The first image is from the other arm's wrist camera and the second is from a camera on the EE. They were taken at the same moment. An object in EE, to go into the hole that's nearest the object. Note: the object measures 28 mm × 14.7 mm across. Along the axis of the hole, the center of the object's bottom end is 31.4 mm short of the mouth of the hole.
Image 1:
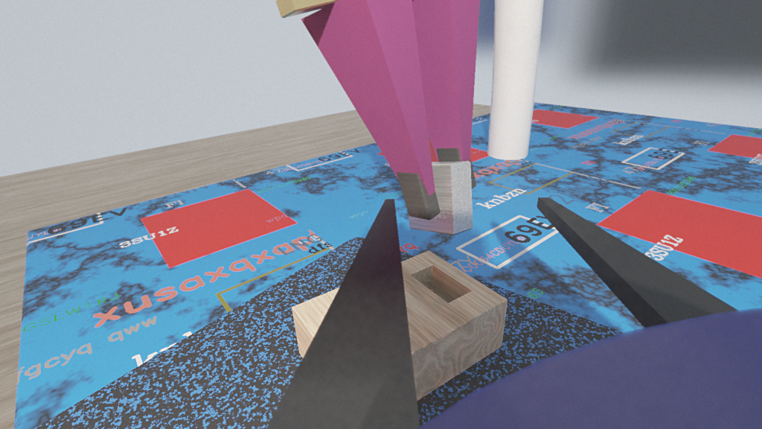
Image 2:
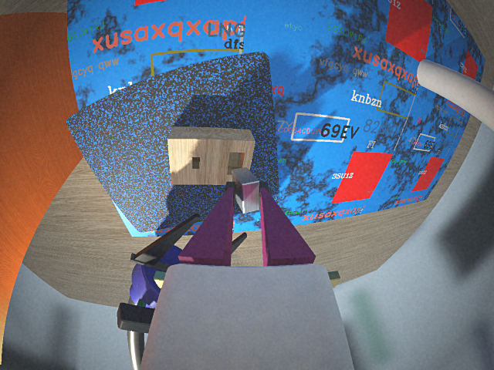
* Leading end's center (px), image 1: (440, 229)
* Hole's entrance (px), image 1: (440, 282)
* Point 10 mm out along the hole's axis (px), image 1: (440, 266)
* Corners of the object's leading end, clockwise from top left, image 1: (411, 228), (428, 224), (470, 229), (453, 235)
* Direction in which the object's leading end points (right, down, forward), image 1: [0.08, 0.98, 0.16]
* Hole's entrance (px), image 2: (235, 164)
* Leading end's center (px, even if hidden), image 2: (239, 181)
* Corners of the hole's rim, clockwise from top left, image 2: (229, 152), (245, 152), (241, 175), (226, 174)
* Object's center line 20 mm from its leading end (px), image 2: (246, 191)
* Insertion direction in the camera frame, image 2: [-0.17, -0.64, 0.75]
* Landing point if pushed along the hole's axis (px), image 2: (235, 163)
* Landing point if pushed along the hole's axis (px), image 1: (438, 281)
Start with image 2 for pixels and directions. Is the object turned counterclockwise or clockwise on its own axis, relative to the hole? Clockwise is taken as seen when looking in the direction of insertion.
Counterclockwise
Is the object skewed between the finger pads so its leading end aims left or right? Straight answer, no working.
Left
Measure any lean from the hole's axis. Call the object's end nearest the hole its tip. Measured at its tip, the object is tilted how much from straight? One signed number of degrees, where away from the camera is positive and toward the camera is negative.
+12°
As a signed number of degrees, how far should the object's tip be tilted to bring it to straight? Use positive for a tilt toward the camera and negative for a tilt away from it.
+12°
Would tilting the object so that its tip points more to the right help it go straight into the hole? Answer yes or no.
yes
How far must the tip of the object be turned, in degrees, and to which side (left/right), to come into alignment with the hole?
11 degrees, right
